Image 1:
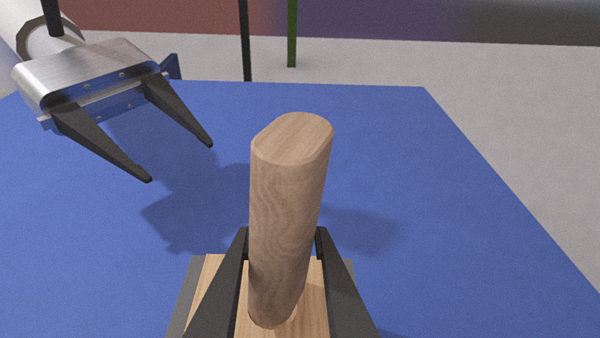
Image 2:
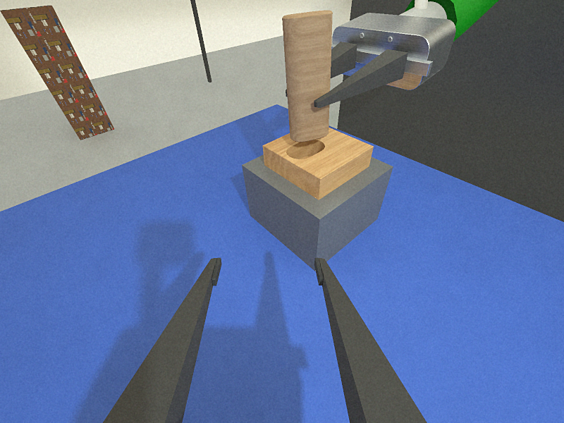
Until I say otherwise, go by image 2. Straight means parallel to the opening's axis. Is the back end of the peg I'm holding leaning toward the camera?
No.
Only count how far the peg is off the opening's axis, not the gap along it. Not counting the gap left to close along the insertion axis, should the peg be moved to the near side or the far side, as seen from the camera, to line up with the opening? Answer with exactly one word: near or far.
near
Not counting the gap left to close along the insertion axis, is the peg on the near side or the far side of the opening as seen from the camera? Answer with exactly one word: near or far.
far
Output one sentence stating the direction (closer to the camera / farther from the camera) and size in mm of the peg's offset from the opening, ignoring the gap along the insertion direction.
The peg is 7.7 mm farther from the camera.
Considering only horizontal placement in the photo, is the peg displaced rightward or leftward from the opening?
It's displaced rightward.
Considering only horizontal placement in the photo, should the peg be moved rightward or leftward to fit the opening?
It should be moved leftward.
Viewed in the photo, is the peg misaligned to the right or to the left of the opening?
Right
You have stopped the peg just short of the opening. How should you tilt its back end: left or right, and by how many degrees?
Right, 3.0°
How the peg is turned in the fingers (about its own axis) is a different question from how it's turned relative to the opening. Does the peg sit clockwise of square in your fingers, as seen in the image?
Yes
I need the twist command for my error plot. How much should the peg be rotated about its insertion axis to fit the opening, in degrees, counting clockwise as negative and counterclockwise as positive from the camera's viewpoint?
24.1°
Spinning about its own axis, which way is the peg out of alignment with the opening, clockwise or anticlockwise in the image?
It's out clockwise.
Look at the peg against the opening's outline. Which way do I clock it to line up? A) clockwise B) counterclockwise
B
